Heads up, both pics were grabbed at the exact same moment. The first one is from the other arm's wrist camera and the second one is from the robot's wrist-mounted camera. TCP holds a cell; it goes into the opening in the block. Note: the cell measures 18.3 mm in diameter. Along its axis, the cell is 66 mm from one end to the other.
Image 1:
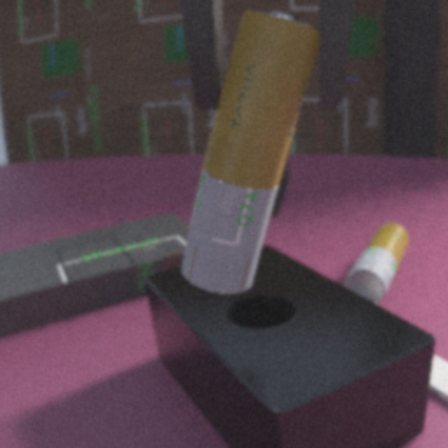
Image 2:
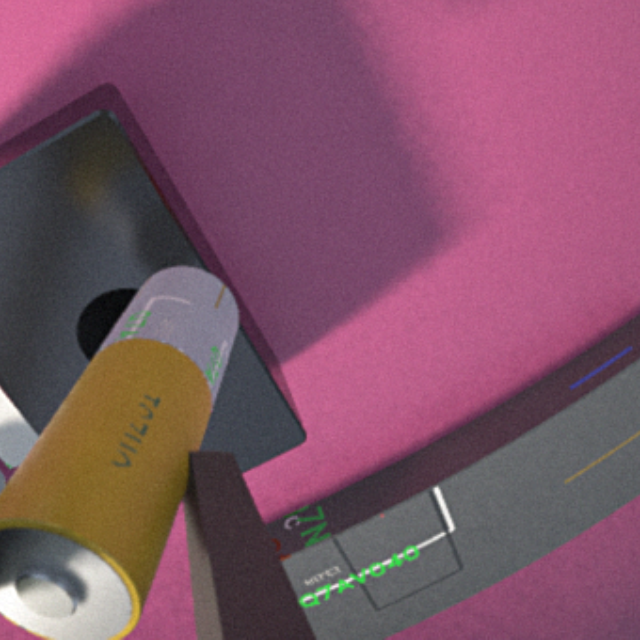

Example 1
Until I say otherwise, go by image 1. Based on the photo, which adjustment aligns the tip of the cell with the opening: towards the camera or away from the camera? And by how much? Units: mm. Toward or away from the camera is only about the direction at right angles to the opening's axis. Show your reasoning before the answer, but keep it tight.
Image 1: tip at (216, 276), opening at (261, 311)
Image 2: tip at (186, 314), opening at (126, 333)
Let g be the gap along the axis, d the offset away from image 1's camera, and s the offset to the right in image 1
s ≈ -11.4 mm
In image 1 it looks 9.7 mm out along the axis: 0.88 g + 0.47 d + 0.02 s = 9.7
In image 2 it looks -3.0 mm out along the axis: 0.48 g + 0.87 d + 0.06 s = -3.0
Solving: g = 18.0 mm, d = -12.6 mm
Answer: away, 12.6 mm
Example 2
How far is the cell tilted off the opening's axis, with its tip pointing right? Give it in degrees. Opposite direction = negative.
-16
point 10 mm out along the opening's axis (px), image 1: (259, 280)
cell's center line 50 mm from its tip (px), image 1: (265, 82)
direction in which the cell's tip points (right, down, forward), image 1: [-0.29, 0.87, 0.39]
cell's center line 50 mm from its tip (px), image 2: (96, 497)
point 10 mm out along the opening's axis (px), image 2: (126, 358)
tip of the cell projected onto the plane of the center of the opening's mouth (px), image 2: (178, 272)
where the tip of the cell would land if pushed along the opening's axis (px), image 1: (223, 336)
